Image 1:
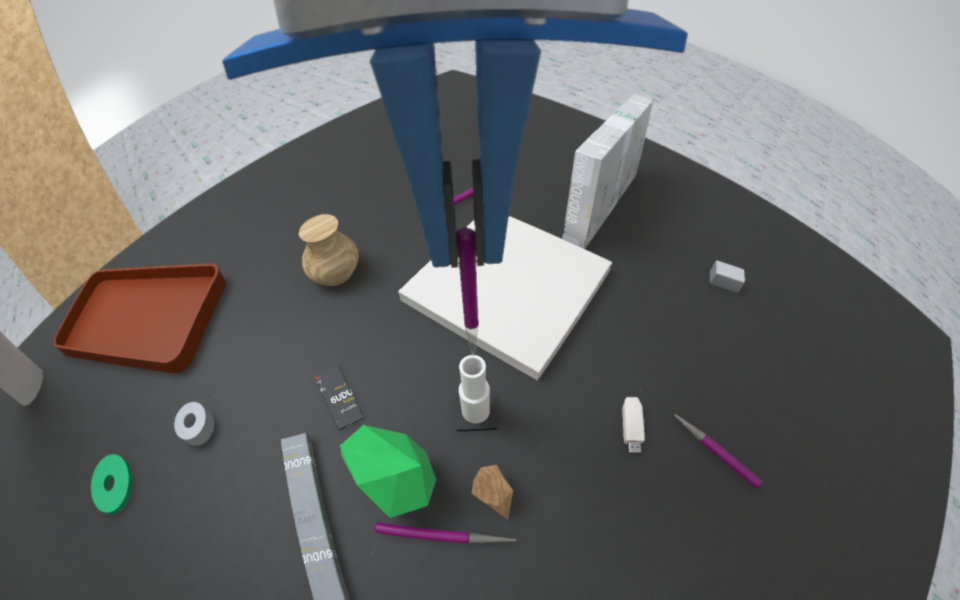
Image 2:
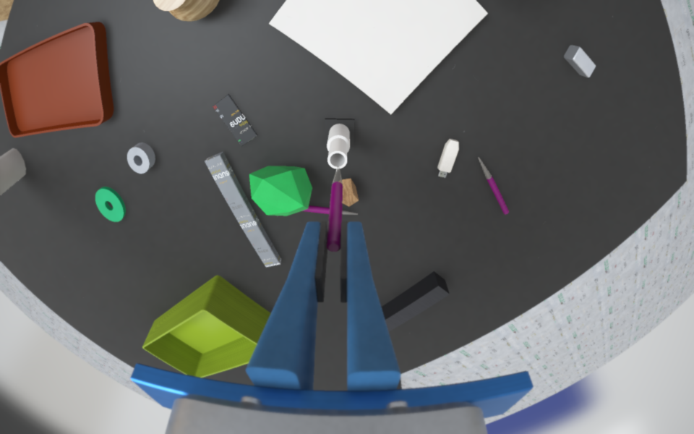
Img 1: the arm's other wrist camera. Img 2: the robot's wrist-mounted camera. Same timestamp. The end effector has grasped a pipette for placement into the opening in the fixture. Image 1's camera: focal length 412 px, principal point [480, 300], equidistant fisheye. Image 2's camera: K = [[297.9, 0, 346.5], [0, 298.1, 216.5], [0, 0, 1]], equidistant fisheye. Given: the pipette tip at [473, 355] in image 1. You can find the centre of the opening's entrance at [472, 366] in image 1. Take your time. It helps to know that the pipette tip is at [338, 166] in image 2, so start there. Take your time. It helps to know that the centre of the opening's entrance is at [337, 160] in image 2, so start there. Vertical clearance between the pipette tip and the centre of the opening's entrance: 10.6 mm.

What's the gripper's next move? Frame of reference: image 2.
It's lined up and straight, so guide it straight in.
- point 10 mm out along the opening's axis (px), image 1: [471, 356]
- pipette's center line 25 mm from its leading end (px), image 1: [471, 324]
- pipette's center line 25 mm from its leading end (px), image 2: [337, 185]
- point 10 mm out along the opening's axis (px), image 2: [336, 166]
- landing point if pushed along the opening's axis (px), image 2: [338, 160]
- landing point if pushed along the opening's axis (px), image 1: [474, 366]
